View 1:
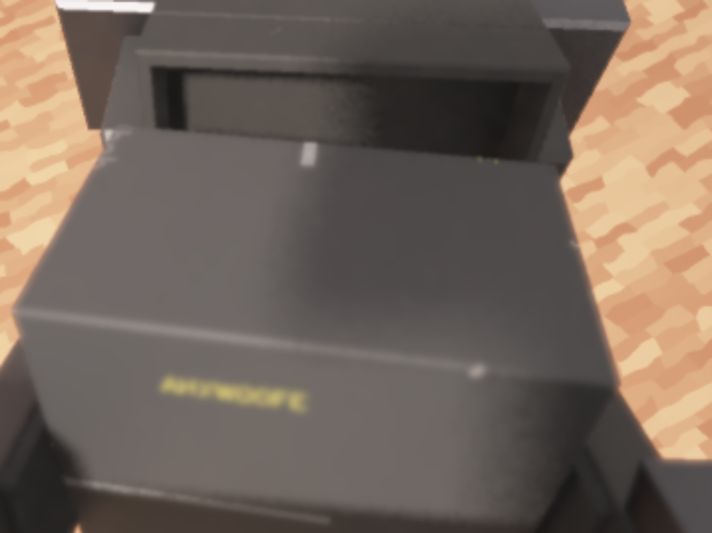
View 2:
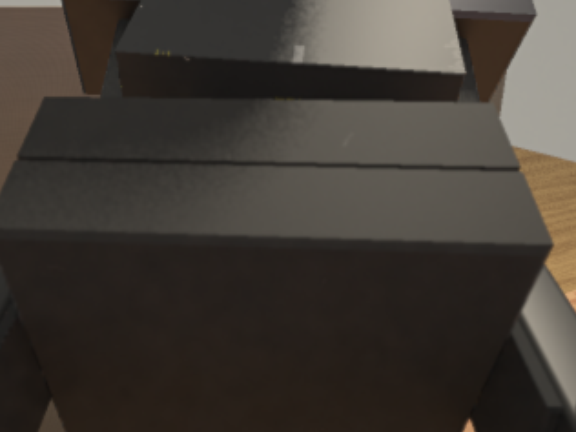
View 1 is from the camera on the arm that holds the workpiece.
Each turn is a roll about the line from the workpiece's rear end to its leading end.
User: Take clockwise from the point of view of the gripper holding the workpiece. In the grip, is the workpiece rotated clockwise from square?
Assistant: Yes
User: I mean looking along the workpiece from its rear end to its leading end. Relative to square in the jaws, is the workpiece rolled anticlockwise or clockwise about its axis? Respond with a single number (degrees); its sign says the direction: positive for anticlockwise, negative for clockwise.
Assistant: -3
